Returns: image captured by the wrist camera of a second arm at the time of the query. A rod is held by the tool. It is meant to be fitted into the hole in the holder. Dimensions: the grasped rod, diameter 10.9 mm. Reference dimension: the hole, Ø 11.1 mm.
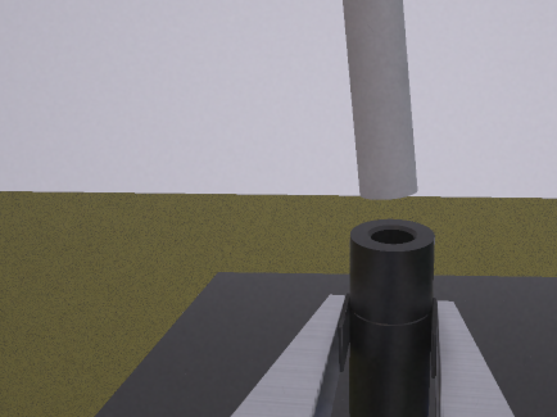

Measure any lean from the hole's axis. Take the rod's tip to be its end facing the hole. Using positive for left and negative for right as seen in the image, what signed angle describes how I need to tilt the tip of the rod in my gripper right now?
6°
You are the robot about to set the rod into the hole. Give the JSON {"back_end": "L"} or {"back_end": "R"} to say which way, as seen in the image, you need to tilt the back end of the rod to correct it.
{"back_end": "R"}
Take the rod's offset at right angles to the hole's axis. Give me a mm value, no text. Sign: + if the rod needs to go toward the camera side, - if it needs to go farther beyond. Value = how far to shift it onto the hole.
-34.5
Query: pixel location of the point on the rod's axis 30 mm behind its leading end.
(375, 30)
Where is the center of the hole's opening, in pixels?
(392, 234)
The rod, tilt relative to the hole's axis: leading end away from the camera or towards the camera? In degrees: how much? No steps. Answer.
towards, 5 degrees
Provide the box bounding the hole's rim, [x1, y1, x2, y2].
[371, 226, 413, 242]
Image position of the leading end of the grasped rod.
(388, 192)
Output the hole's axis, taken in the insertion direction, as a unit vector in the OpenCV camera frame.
[-0.02, 0.98, 0.18]
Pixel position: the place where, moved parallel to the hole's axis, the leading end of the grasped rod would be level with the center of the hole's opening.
(386, 301)
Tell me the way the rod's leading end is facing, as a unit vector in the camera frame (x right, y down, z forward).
[0.08, 0.99, 0.10]
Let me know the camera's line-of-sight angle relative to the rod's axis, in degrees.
77 degrees
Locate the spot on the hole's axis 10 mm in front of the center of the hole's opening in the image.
(393, 196)
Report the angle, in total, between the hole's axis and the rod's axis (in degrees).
7 degrees
